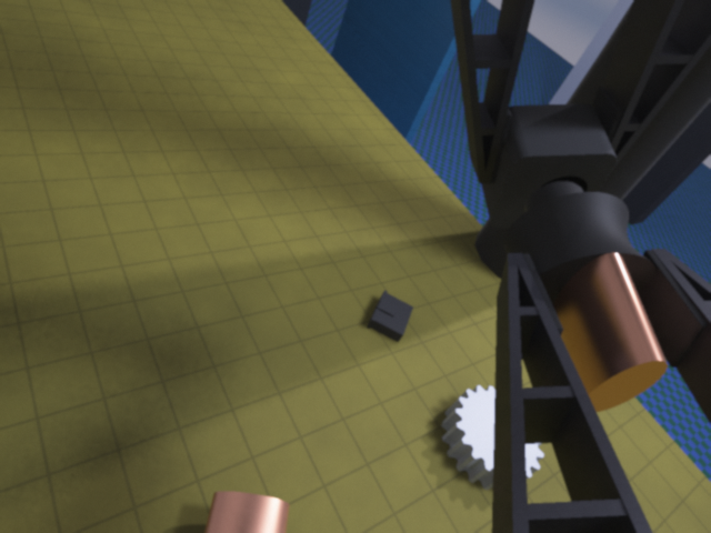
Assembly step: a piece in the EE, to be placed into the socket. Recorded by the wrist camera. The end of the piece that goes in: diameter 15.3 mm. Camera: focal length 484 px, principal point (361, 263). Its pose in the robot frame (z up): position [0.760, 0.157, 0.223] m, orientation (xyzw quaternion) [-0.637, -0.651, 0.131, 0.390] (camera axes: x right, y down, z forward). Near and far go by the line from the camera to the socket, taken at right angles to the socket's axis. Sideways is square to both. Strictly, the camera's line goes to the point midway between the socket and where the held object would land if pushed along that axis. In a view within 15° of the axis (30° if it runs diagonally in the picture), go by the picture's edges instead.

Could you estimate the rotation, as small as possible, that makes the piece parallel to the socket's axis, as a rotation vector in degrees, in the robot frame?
[0, 2, 1]
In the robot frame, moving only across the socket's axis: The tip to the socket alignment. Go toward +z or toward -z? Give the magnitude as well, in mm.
-z, 6.6 mm
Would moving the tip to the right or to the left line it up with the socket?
right
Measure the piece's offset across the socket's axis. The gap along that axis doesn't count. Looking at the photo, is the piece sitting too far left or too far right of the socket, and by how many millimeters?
Too far left, 2.2 mm
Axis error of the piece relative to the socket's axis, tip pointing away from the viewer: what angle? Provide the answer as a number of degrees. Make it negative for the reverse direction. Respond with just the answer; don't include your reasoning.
2
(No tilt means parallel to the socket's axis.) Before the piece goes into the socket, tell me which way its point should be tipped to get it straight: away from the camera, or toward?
Toward
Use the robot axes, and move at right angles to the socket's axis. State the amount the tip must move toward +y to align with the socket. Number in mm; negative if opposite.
11.6
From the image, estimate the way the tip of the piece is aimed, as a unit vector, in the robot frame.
[-0.99, 0.02, 0.16]
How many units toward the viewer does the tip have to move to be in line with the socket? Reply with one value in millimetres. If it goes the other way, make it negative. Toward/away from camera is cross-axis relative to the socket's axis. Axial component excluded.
-13.2
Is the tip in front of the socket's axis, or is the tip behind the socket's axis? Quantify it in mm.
in front, 13.2 mm
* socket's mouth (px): (559, 194)
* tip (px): (552, 200)
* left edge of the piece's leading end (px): (526, 209)
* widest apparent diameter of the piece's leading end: 58 px
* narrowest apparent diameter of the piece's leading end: 32 px
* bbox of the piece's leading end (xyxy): [525, 181, 581, 217]
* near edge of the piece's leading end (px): (547, 184)
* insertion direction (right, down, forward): [-0.05, -0.84, 0.53]
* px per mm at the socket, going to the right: 3.6
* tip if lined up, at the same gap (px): (569, 222)
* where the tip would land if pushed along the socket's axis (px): (543, 171)
